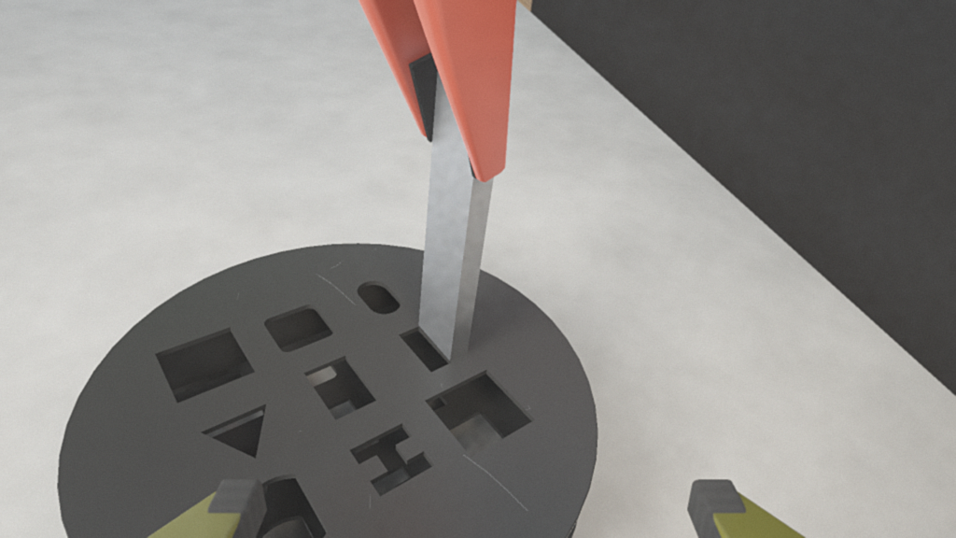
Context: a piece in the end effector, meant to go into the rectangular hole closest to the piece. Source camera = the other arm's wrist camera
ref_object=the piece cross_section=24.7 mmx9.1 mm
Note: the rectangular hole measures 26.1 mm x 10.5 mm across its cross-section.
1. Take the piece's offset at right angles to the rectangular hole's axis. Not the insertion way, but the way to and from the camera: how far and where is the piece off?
6.0 mm too far from the camera

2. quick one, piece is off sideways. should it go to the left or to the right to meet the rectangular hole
to the left

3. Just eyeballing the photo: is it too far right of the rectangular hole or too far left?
It's too far right.

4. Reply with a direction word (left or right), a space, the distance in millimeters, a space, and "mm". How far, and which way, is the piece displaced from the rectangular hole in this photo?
right 7.5 mm

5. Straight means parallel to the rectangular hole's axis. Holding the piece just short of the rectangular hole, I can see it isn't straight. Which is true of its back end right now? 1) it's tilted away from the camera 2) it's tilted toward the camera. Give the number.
2

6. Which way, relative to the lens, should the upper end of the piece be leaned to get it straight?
Away from the lens

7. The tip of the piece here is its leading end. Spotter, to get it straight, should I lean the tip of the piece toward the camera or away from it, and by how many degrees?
Toward the camera, 2°
